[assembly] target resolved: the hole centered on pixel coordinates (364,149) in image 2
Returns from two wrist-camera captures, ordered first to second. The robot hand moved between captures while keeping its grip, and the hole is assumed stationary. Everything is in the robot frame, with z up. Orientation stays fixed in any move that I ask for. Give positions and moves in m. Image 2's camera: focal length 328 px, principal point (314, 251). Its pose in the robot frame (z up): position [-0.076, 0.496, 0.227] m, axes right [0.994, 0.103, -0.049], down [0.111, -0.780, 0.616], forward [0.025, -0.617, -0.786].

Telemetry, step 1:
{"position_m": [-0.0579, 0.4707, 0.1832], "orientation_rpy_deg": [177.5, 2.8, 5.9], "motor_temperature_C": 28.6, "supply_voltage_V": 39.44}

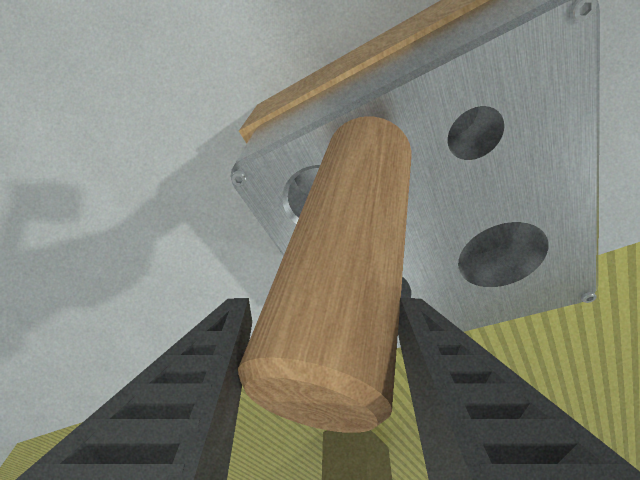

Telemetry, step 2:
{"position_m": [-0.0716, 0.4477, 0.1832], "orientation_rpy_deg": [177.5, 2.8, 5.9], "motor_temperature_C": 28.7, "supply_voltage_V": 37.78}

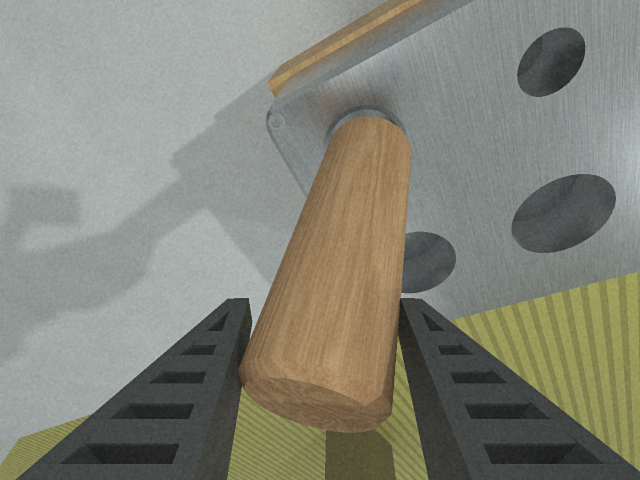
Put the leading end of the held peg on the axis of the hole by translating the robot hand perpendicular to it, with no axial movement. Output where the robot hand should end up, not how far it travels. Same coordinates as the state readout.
[-0.0711, 0.4433, 0.1832]
